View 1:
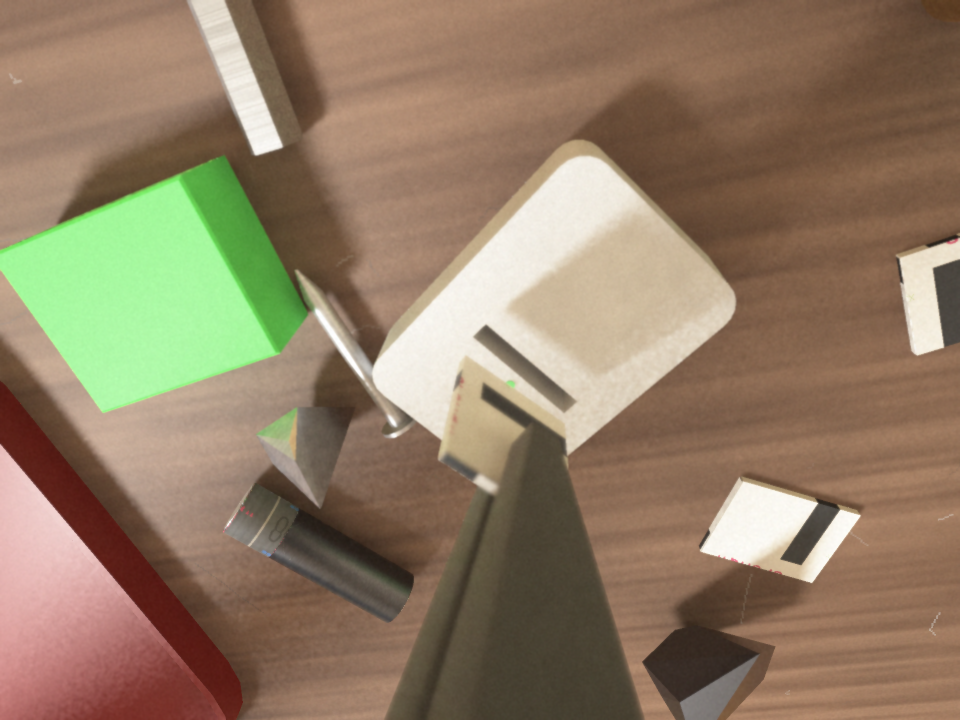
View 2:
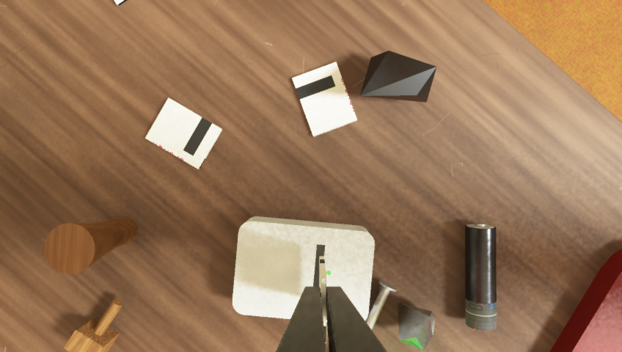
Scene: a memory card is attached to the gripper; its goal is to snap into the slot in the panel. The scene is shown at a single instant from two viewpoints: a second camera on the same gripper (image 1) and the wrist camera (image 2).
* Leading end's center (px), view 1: x=512, y=393
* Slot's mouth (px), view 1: x=526, y=369
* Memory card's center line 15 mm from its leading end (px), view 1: x=510, y=435
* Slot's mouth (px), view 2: x=318, y=271
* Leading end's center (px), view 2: x=321, y=282
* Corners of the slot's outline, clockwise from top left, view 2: x=316, y=244, x=325, y=245, x=320, y=299, x=311, y=298
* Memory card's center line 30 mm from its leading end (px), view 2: x=323, y=308
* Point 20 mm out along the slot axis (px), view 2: x=319, y=284
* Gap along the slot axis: 10 mm
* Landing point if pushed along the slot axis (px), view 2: x=321, y=276
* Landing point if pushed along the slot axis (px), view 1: x=514, y=368
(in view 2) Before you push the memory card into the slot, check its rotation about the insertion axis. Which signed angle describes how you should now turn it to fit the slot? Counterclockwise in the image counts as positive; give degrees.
-5°
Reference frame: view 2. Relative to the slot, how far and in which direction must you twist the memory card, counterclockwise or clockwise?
Twist it 5° clockwise.
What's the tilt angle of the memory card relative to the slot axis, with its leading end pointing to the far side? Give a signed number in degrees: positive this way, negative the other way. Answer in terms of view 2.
-1
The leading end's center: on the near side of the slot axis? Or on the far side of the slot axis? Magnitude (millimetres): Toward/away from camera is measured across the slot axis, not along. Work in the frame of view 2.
Far side, 2 mm
